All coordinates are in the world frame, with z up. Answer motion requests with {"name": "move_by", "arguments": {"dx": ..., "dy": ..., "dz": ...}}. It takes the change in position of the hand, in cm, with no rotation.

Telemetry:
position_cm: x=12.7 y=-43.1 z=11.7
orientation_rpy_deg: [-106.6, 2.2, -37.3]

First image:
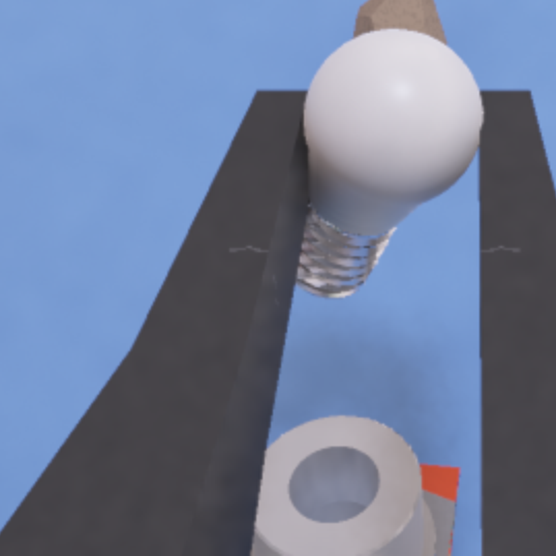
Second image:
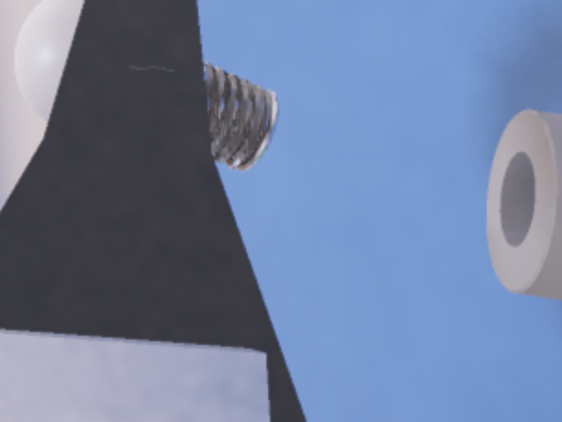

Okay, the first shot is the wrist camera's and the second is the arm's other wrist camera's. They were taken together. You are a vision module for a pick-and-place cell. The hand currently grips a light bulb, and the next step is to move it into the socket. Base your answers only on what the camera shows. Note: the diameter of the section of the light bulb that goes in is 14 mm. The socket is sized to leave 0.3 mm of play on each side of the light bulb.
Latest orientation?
[-106.6, 2.2, -37.3]
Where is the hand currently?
x=12.7 y=-43.1 z=11.7
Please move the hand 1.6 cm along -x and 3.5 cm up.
{"name": "move_by", "arguments": {"dx": -1.6, "dy": 0.0, "dz": 3.5}}
